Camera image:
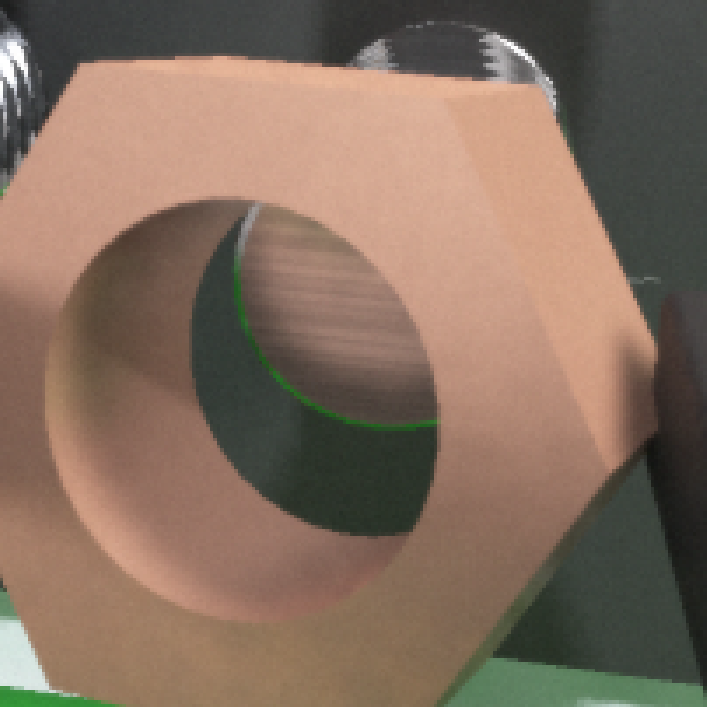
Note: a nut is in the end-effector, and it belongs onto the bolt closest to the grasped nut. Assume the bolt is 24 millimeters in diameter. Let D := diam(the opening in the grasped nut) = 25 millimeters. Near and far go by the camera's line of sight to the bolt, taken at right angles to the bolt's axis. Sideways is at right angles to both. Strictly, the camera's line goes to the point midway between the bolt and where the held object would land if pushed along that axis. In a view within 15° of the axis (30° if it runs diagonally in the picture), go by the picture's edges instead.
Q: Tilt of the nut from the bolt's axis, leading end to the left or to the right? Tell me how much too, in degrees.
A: Right, 15°
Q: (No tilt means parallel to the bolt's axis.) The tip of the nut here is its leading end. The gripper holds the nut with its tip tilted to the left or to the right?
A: The tip is tilted to the right.
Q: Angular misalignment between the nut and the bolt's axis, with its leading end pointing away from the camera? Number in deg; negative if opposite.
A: 6
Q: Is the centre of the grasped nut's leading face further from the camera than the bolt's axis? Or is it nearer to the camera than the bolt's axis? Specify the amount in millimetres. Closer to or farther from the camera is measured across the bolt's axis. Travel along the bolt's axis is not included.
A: 0 mm
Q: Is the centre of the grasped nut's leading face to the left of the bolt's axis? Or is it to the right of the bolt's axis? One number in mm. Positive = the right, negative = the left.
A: 0
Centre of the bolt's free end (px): (385, 289)
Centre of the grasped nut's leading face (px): (357, 356)
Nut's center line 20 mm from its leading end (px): (237, 411)
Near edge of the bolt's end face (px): (438, 157)
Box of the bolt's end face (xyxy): [241, 146, 533, 424]
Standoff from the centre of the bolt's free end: 12 mm
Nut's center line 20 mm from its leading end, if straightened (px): (305, 482)
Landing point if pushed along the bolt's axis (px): (382, 294)
